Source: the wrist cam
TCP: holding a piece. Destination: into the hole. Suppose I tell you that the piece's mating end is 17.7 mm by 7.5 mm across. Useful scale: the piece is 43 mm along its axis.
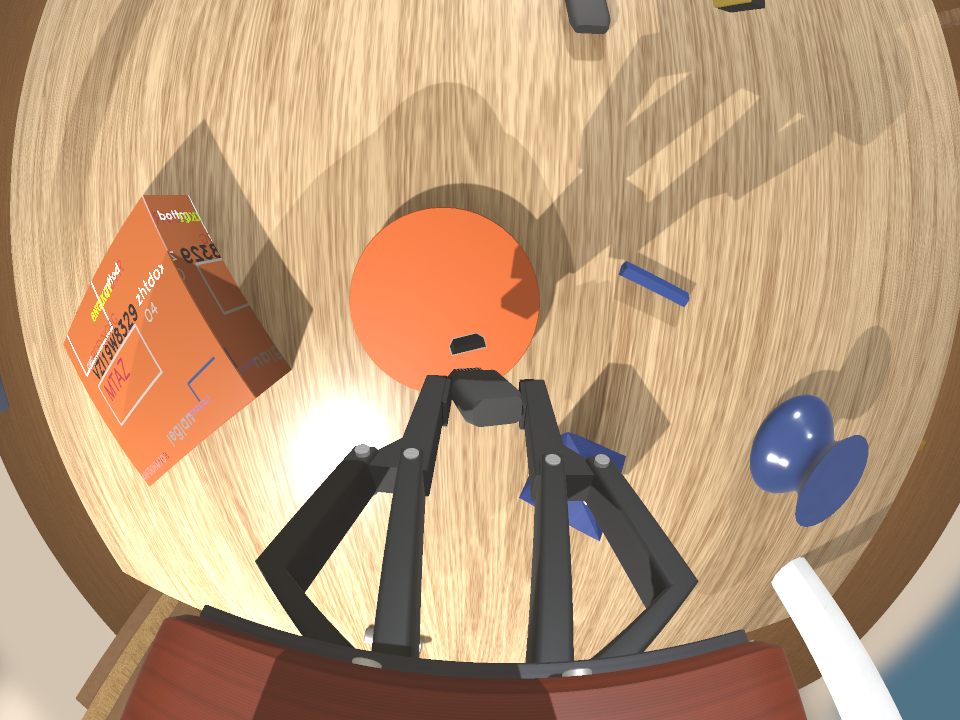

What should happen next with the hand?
Swing the piece's tail end 17° to the left and 7° away from the viewer, pivoting on its tip. Turn it 17° anticlockwise, as seen from its tail end. Move the piece 2.9 mm to the left and 6.3 mm toward the viewer. Then guide it straight in.
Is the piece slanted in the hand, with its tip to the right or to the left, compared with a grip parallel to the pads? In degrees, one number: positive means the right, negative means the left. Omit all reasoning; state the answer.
-18
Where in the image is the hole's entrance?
(466, 343)
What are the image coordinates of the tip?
(466, 375)
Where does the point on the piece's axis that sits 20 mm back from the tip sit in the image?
(479, 390)
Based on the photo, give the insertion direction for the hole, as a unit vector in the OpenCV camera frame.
[0.03, -0.33, 0.94]
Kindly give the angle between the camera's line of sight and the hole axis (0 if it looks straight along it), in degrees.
17
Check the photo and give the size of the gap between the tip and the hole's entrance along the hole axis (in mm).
29.0
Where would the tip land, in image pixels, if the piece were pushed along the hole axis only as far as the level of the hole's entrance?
(470, 355)
